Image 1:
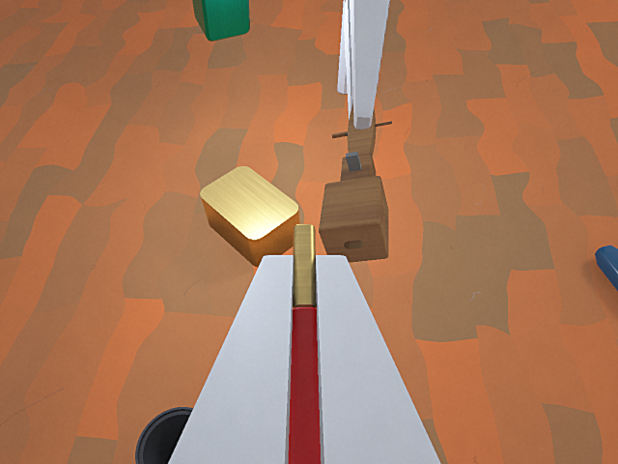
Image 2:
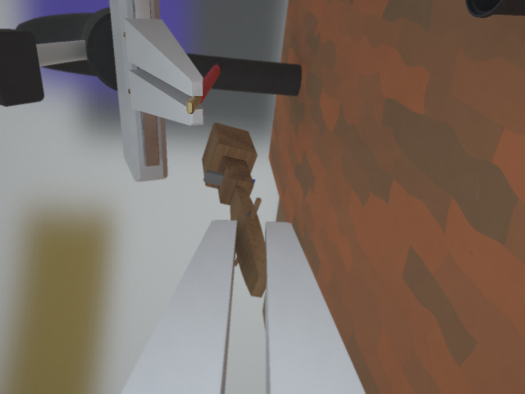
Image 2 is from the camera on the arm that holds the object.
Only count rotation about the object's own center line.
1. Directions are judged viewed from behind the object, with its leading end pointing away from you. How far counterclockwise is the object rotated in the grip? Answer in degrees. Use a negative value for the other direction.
-18

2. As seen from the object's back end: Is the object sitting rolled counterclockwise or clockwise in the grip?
clockwise

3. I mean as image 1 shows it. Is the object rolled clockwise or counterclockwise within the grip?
counterclockwise
